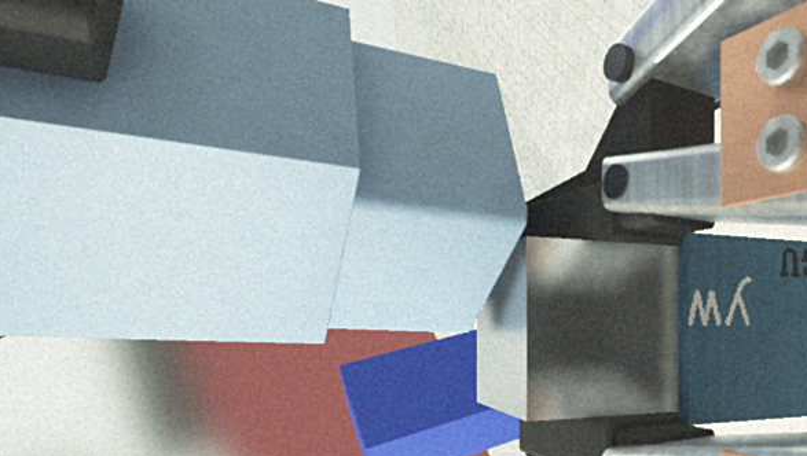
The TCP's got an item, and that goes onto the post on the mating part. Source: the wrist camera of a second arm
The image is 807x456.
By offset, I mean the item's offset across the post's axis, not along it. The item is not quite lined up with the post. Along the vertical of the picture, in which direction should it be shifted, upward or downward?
Downward

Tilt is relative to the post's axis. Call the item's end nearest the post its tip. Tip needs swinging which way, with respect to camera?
Toward the camera.

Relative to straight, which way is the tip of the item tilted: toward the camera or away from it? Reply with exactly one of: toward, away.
away

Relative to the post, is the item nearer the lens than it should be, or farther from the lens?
Farther

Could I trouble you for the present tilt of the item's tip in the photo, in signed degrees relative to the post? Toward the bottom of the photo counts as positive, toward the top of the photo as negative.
+2°

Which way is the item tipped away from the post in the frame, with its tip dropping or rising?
dropping

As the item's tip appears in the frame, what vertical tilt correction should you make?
Tip tilted up
